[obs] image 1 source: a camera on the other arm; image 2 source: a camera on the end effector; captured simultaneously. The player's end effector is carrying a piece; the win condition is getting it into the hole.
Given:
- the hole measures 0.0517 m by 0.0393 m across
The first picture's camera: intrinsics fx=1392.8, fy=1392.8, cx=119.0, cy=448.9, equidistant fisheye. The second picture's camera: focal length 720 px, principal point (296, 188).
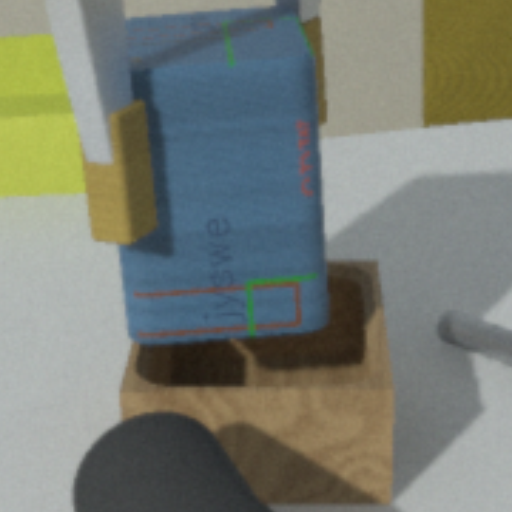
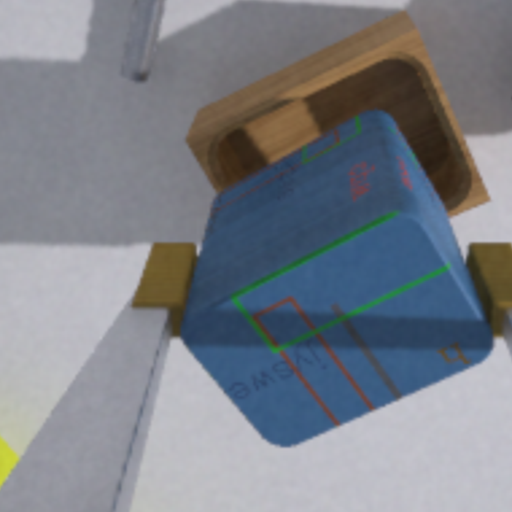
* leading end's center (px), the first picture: (225, 289)
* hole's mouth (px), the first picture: (260, 319)
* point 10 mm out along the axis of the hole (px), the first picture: (259, 269)
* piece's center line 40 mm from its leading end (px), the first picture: (208, 84)
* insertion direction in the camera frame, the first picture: [0.07, 0.87, 0.48]
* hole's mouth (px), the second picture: (340, 170)
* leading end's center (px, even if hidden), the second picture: (329, 211)
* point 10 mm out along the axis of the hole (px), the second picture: (342, 188)
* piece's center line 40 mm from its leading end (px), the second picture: (335, 311)
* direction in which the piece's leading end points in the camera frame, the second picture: [0.01, -0.44, 0.90]
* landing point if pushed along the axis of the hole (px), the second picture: (328, 204)
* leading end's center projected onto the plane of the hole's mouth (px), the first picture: (225, 306)
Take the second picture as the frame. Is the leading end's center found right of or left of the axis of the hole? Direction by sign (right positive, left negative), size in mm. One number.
-3.5
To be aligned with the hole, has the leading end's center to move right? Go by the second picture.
yes
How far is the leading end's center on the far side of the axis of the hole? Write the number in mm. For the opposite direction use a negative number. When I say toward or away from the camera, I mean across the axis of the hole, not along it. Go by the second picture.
8.7
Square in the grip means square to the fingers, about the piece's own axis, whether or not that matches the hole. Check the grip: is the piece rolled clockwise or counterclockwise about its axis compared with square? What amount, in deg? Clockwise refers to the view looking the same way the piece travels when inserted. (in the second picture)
counterclockwise, 31°
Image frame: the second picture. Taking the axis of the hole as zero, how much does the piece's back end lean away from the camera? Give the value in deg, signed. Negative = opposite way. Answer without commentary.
2
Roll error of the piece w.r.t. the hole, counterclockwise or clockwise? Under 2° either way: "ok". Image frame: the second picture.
counterclockwise
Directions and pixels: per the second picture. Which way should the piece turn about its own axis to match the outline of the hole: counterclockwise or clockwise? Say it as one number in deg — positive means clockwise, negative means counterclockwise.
5
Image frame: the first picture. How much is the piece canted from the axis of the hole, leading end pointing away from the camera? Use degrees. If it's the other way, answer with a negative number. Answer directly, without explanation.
-1
